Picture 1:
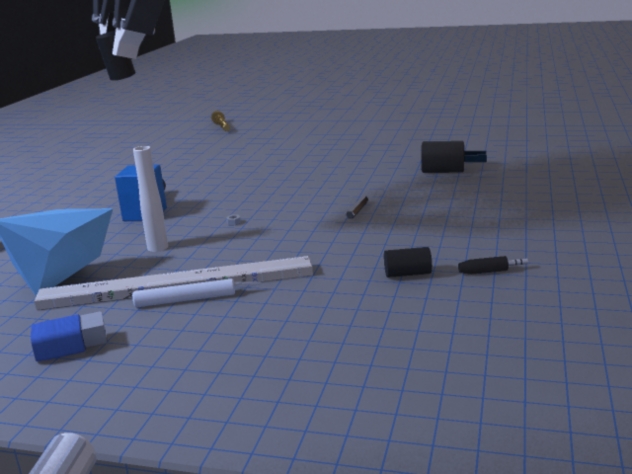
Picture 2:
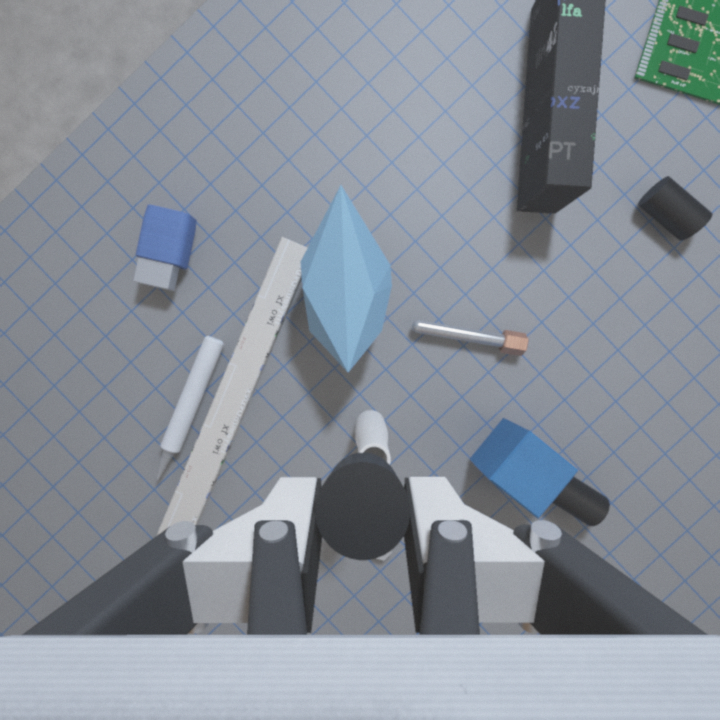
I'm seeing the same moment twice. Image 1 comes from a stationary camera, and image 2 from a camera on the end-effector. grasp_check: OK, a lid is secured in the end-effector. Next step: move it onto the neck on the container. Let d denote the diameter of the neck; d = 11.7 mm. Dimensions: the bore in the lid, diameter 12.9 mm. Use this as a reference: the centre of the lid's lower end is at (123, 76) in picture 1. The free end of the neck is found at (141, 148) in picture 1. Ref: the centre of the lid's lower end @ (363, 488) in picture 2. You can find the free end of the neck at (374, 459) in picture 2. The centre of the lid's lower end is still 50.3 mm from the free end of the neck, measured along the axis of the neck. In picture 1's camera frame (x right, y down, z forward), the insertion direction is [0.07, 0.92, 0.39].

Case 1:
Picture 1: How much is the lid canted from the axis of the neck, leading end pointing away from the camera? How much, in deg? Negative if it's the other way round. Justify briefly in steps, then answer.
If it were straight, the lid would be seen about 81° from end-on
It's seen about 78° from end-on
Its tail end leans 81 - 78 = 3° closer to the camera, so its leading end points farther from the camera
=> 3
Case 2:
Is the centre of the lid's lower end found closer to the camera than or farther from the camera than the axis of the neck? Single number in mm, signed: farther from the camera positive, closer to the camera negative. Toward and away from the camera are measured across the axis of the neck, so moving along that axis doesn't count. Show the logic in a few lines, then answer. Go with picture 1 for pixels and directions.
Picture 1: leading end at (123, 76), neck at (141, 148)
Picture 2: leading end at (363, 488), neck at (374, 459)
Let g be the gap along the axis, d the offset away from picture 1's camera, and s the offset to the right in picture 1
s ≈ -4.3 mm
In picture 1 it looks 47.3 mm out along the axis: 0.97 g + 0.25 d = 47.3
In picture 2 it looks -3.3 mm across the axis (right is positive): 0.92 d - 0.39 s = -3.3
Solving: g = 50.2 mm, d = -5.4 mm
=> -5.4
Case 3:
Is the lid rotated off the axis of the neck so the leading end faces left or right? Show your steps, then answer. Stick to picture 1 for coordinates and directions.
Leading end at (123, 76)
20 mm back along its center line: (112, 45)
If it were straight, that would be at (117, 44)
The difference has a component of 5.0 px left
At about 1.61 px/mm, that's 5.0 / 1.61 = 3.1 mm
Its tail end leans asin(3.1 / 20) = 9° that way, so its leading end points right
=> right
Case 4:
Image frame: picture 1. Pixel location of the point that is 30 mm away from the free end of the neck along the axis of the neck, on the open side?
(134, 104)
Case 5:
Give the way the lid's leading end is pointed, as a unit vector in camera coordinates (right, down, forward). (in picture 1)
[0.20, 0.86, 0.46]
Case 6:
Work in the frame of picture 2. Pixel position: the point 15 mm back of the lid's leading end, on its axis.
(363, 498)
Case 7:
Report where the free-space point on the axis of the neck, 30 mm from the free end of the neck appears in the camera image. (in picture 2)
(376, 486)
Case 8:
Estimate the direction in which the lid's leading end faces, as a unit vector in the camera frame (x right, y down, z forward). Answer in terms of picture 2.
[0.01, 0.14, 0.99]
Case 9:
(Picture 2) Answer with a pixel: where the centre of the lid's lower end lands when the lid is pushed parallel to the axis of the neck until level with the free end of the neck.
(363, 443)
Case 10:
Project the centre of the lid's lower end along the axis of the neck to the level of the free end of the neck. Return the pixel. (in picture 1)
(135, 151)
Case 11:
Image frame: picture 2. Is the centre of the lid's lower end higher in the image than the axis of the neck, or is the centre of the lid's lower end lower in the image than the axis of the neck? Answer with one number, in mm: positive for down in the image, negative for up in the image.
-5.7
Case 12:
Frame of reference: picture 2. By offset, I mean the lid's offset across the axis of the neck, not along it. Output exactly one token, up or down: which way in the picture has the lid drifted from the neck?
up
